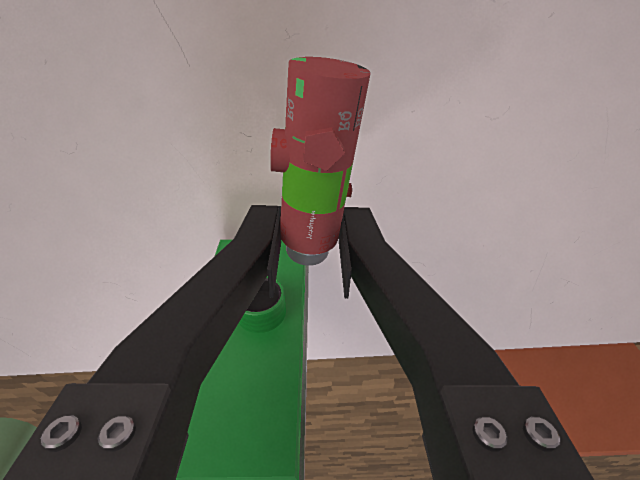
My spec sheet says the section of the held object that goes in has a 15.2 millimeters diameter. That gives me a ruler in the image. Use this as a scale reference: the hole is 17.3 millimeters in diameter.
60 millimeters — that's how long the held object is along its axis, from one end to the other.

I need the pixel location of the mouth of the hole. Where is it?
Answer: (258, 293)

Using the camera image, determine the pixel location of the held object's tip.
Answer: (307, 251)

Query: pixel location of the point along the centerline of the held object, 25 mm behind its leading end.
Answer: (314, 191)

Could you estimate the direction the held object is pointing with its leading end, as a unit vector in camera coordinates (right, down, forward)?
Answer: [-0.12, 0.77, 0.63]

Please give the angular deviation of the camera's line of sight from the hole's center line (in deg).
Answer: 42

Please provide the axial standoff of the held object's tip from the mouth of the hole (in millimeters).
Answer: 26.4

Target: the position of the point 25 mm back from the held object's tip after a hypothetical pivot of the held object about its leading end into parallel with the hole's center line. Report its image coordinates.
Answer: (305, 191)

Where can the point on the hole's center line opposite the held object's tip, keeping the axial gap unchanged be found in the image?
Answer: (250, 245)

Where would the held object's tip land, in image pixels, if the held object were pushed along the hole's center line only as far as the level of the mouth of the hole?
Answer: (308, 299)

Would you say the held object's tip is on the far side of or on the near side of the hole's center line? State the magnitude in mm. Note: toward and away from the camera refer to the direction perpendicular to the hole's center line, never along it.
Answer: 6.1 mm to the near side

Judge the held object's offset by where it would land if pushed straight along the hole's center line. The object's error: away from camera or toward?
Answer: Toward the camera.

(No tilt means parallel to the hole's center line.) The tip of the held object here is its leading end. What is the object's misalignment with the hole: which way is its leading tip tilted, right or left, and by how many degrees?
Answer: Left, 6 degrees

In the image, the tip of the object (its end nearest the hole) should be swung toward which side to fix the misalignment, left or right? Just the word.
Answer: right
